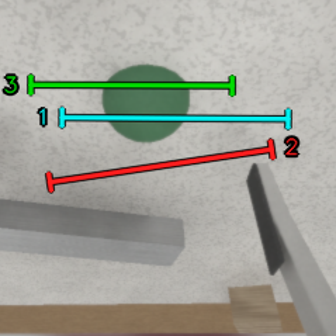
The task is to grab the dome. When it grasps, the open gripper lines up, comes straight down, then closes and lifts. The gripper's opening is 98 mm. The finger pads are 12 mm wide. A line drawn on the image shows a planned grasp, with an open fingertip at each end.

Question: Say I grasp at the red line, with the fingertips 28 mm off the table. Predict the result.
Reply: The fingers miss it, and close on air.
